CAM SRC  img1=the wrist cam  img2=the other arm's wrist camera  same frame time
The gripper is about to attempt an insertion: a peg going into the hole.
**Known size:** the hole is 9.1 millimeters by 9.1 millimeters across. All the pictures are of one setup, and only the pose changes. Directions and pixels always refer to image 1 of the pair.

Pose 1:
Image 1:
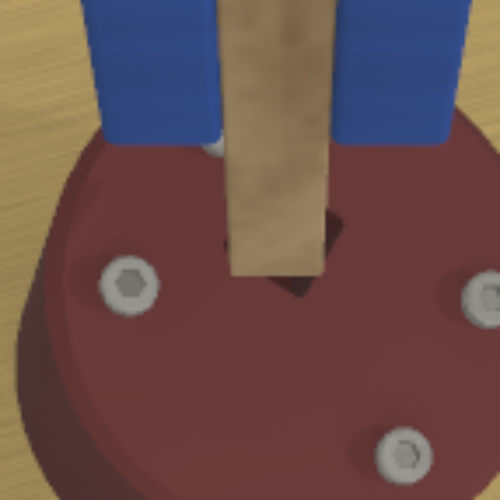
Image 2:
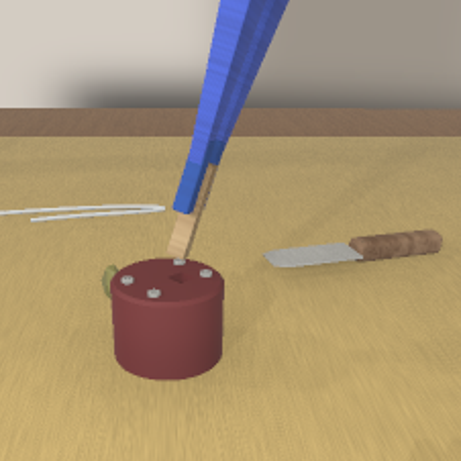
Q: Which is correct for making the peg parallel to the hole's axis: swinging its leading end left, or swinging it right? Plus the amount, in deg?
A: Left, 13°
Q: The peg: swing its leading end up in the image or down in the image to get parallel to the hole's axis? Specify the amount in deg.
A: Up, 14°
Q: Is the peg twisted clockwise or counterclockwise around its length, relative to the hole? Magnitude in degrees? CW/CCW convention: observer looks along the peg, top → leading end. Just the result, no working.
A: Counterclockwise, 28°
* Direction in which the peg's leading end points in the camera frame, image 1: [0.00, 0.30, 0.95]

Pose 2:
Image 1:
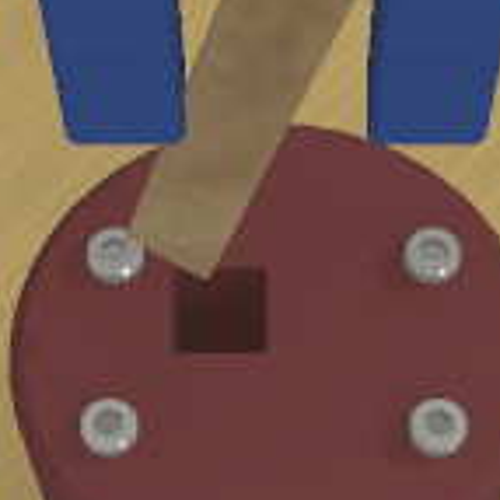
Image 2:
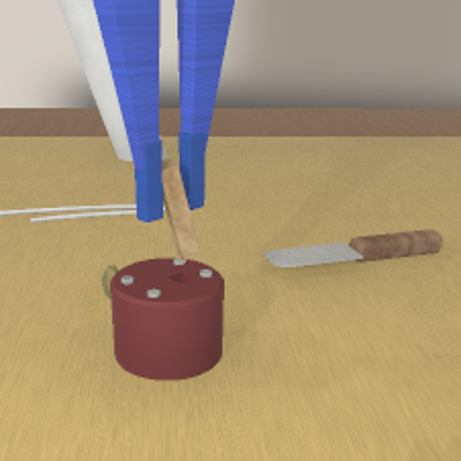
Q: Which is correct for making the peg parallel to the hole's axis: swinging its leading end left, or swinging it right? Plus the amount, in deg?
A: Right, 16°
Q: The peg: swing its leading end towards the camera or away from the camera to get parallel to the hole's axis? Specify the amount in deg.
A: Towards, 3°
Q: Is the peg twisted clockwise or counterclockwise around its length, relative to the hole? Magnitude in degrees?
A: Clockwise, 23°
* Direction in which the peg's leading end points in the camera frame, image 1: [-0.28, 0.26, 0.93]
